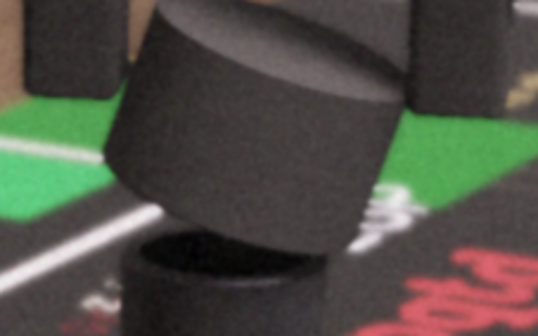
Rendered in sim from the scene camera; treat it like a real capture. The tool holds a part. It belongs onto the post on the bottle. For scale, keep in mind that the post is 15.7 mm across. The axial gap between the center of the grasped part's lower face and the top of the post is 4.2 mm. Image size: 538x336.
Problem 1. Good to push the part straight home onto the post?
No. Tilt the part's upper end 18 deg left and 2 deg away from the camera, pivoting on its lower end. Then push it straight on.
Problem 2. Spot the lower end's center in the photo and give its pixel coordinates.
(226, 198)
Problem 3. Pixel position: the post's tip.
(224, 252)
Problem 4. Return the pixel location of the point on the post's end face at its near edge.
(223, 282)
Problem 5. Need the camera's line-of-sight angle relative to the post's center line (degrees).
74 deg
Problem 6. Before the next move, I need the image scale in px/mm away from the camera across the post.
3.7
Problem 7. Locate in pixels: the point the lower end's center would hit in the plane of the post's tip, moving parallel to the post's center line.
(225, 251)
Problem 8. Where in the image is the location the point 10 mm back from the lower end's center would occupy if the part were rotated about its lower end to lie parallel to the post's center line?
(230, 68)
